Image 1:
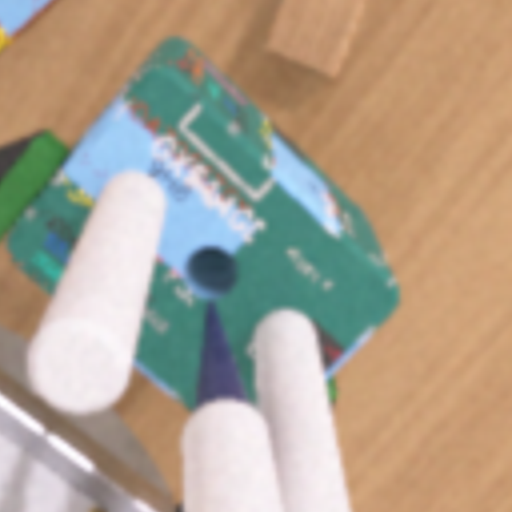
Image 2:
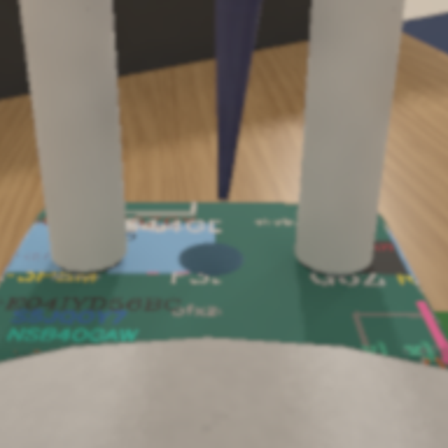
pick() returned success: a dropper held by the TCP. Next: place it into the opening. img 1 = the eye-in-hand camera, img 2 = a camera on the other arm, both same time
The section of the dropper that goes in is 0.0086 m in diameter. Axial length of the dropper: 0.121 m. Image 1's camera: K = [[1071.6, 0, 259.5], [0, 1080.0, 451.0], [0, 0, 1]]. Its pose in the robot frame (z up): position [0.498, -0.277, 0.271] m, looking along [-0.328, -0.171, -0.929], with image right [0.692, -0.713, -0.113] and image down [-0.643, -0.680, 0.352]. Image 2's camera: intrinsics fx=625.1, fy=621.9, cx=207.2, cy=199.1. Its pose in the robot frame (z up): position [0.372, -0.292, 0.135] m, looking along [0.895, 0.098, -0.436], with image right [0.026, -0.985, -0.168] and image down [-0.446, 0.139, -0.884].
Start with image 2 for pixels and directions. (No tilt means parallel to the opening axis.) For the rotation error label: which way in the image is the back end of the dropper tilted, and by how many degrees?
Right, 4°
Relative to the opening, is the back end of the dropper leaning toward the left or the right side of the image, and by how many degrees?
Toward the right side, 4 degrees
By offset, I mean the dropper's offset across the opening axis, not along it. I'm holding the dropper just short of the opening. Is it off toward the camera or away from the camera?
It's off toward the camera.
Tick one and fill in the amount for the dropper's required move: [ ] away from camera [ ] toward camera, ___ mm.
Away from camera, 1.7 mm
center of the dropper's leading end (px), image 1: [210, 305]
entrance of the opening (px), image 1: [211, 272]
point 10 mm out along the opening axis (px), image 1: [210, 290]
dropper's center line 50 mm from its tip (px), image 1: [226, 447]
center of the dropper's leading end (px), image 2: [223, 198]
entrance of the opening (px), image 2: [211, 258]
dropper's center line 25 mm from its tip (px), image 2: [238, 10]
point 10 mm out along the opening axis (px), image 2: [211, 197]
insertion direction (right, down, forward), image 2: [0.00, 0.90, 0.43]
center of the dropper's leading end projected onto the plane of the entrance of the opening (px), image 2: [222, 264]
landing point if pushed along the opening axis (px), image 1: [211, 285]
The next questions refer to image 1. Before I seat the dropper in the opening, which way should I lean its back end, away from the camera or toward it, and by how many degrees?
Toward the camera, by 2 degrees.
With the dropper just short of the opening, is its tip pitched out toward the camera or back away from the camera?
Out toward the camera
